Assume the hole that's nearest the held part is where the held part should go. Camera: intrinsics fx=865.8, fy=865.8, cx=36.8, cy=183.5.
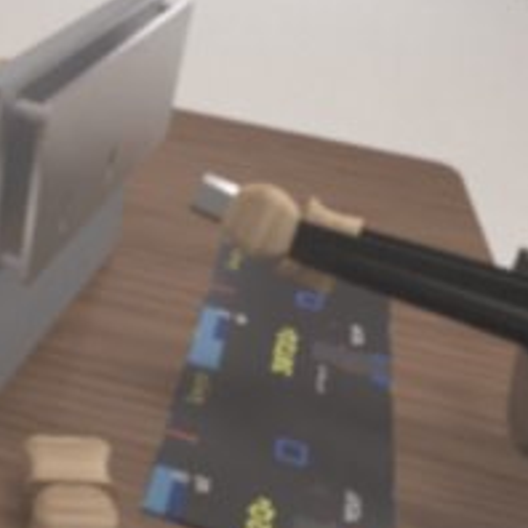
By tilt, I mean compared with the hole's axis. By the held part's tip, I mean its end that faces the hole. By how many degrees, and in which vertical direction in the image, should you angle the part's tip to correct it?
7° down
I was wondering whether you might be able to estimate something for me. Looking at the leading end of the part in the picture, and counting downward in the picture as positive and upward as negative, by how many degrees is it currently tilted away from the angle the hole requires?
-7°
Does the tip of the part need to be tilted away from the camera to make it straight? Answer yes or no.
yes
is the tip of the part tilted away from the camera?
no
